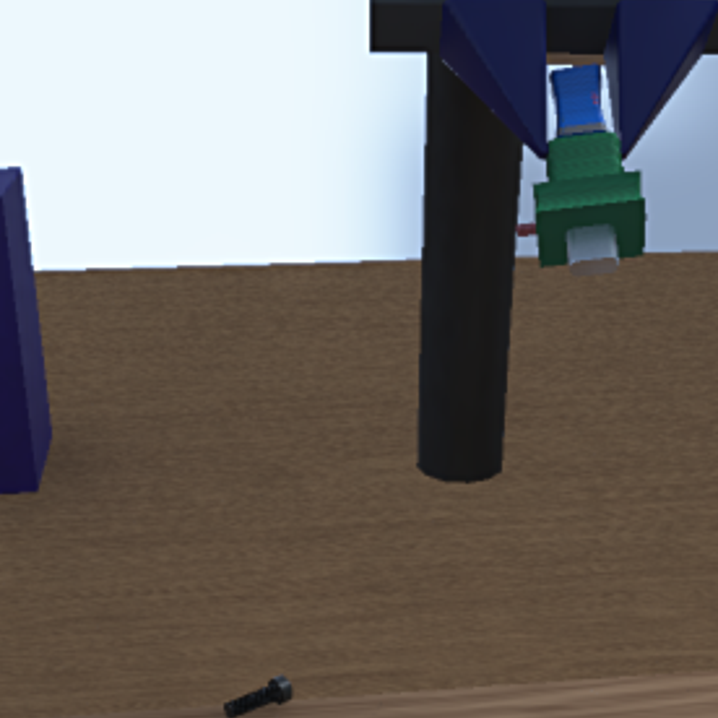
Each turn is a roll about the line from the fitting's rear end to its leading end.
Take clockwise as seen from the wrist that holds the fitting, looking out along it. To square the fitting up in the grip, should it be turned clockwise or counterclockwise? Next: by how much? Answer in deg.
counterclockwise, 10 degrees
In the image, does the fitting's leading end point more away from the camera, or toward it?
toward
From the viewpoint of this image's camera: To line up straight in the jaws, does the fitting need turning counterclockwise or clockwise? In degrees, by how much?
clockwise, 10 degrees
